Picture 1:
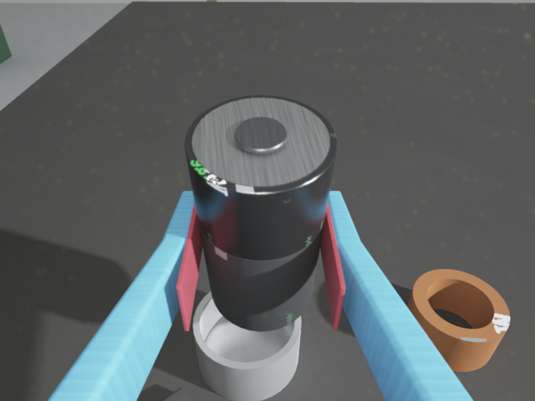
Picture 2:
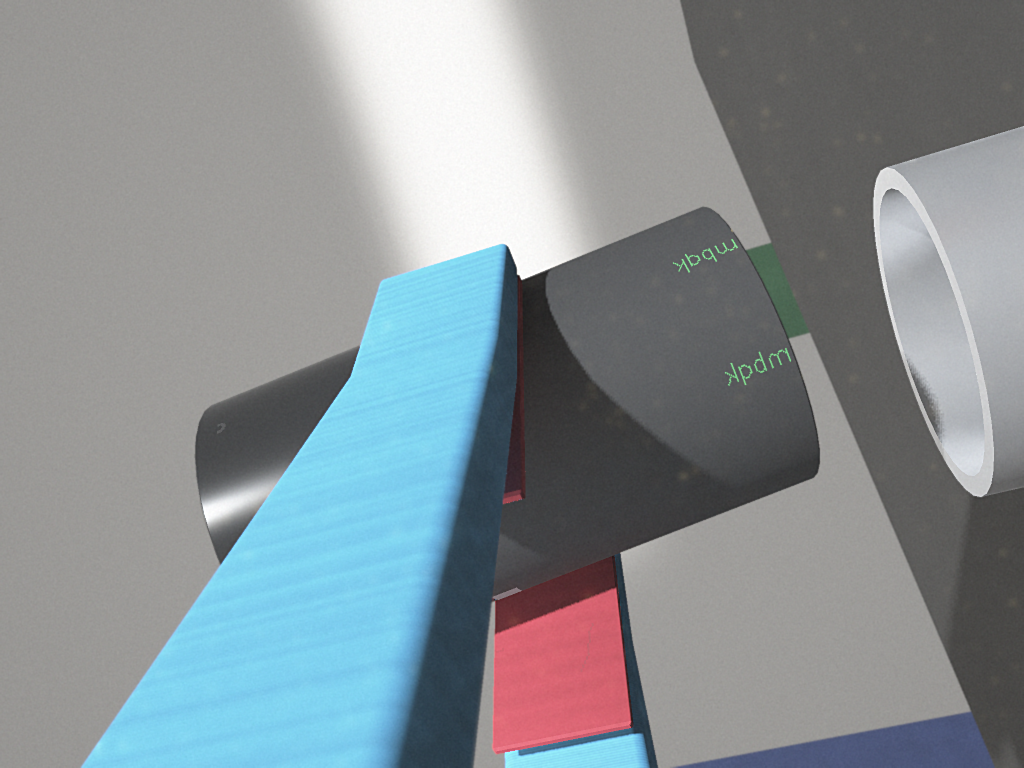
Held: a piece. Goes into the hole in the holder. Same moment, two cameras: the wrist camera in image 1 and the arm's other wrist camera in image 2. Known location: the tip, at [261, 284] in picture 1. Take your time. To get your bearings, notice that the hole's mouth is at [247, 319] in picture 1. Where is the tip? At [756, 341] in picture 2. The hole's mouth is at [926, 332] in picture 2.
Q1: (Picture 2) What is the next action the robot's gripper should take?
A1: Swing the piece's tail end 7 degrees up in the image and 8 degrees farther from the camera, pivoting on its tip. Shift the piece 4.0 mm down in the image and 3.1 mm farther from the camera. Then slide it straight in.
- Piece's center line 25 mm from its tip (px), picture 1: [261, 237]
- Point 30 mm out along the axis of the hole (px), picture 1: [245, 258]
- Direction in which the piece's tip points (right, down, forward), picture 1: [0.00, 0.67, 0.74]
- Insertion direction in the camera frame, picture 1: [0.00, 0.79, 0.61]
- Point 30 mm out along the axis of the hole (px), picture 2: [667, 400]
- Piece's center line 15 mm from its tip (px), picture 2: [633, 390]
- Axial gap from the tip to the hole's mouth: 18.4 mm
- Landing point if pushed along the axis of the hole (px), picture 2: [923, 296]
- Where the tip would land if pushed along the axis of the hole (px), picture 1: [261, 319]
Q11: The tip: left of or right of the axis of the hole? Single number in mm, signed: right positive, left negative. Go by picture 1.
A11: 5.1
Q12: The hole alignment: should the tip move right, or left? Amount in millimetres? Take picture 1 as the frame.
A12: 5.1 mm left
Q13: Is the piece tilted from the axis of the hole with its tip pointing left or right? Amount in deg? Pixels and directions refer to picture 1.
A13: 0 degrees
